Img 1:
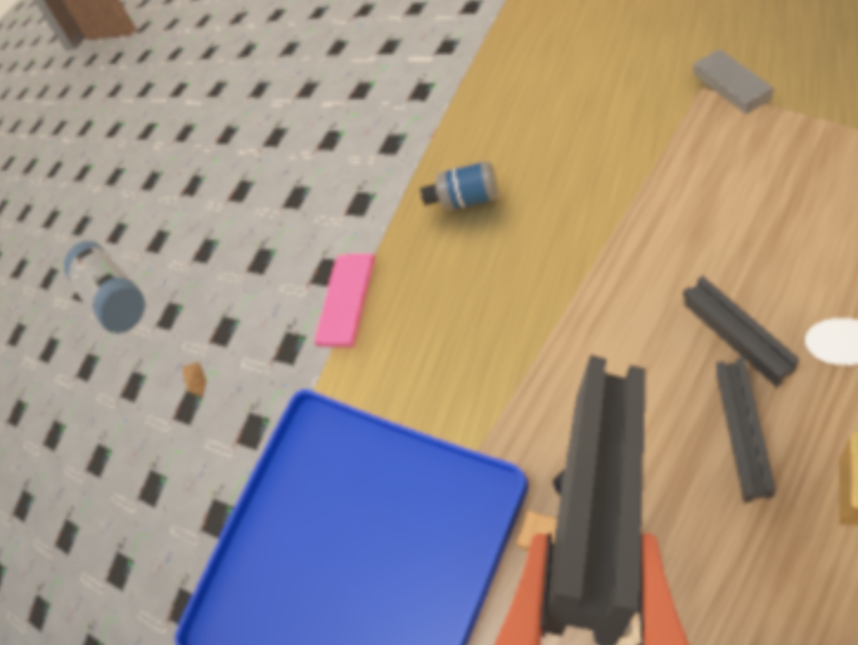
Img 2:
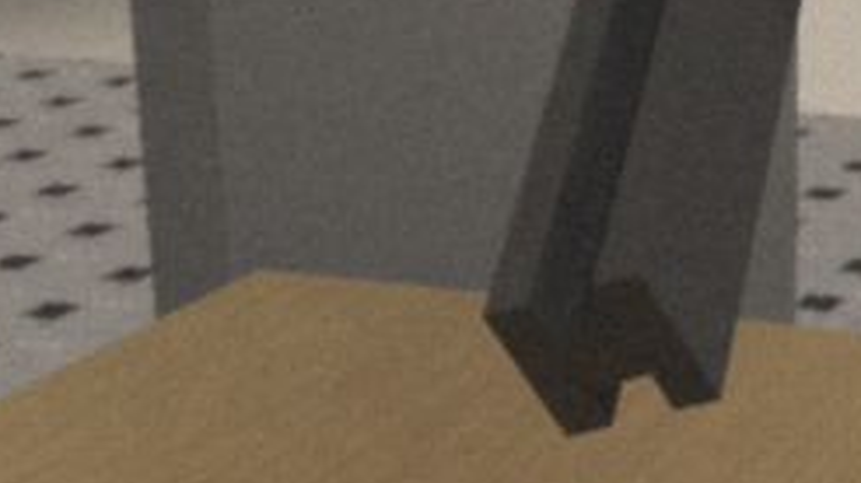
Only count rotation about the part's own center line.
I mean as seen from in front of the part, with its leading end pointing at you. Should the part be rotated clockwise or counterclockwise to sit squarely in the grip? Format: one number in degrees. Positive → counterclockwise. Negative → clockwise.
-16
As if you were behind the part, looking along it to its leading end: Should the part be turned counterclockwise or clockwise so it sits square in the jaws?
counterclockwise
